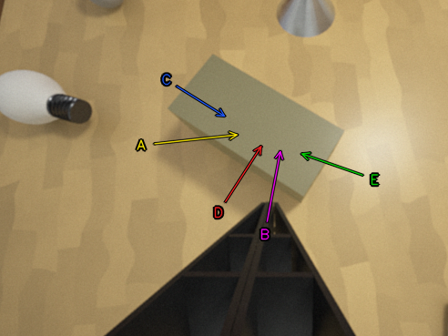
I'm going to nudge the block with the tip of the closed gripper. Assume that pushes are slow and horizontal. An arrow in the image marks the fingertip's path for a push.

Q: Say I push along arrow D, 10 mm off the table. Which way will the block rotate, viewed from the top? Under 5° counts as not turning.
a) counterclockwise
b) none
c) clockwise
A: b
